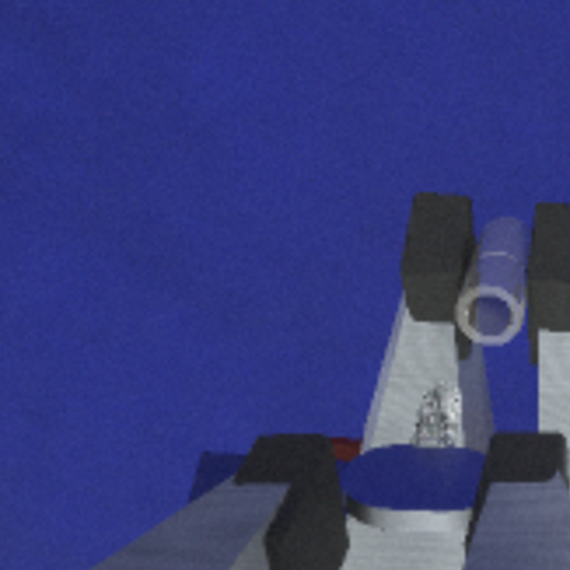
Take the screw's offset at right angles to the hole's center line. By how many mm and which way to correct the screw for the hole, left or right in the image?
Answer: 2.8 mm right

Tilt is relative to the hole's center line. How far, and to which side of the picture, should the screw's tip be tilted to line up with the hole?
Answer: 2° to the right

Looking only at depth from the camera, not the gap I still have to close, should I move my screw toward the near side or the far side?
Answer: Toward the near side.

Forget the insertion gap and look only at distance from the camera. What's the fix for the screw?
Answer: Move it toward the camera.

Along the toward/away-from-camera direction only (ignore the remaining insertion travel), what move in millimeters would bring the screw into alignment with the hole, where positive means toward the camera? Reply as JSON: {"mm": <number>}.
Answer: {"mm": 3.9}
